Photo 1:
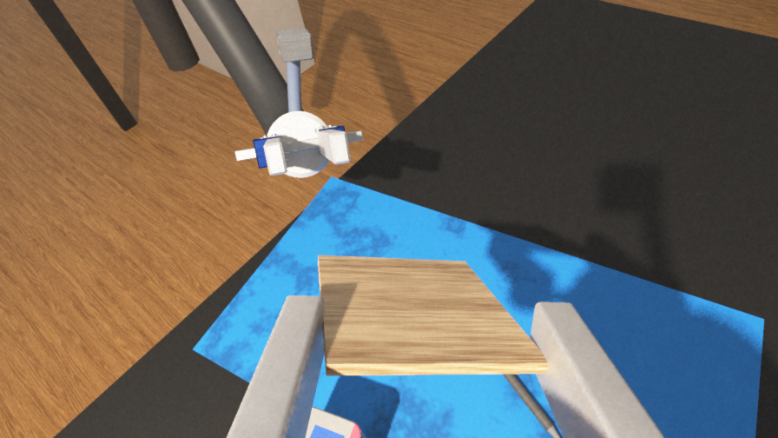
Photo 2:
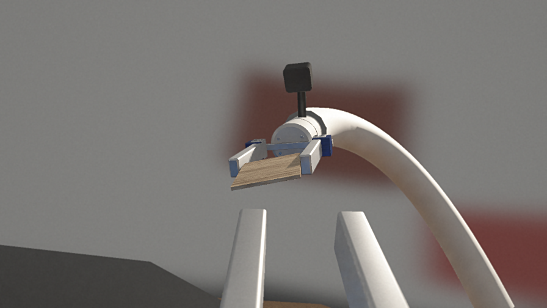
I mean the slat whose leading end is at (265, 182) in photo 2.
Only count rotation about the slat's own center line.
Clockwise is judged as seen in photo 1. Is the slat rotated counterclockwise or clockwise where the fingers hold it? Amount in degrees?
Clockwise, 5 degrees

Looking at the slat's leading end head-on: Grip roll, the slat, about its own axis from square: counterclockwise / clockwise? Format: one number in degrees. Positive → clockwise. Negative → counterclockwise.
-5

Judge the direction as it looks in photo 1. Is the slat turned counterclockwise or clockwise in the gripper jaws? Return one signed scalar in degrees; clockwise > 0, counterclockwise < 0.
5

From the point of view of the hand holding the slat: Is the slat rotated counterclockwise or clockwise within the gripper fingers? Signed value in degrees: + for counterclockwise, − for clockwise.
-5
